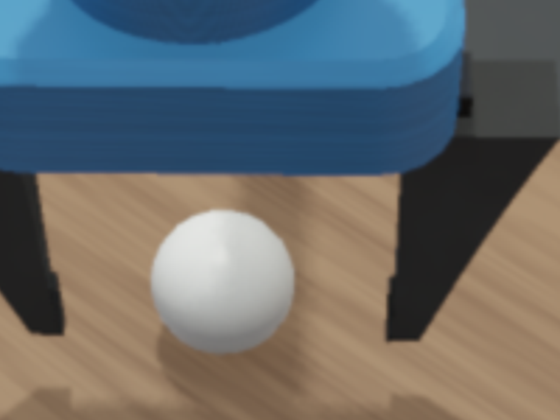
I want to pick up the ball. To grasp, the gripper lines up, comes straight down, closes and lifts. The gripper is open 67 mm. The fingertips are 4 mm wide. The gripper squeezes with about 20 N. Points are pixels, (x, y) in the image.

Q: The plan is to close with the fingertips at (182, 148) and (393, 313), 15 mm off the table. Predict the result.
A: The fingers miss it, and close on air.
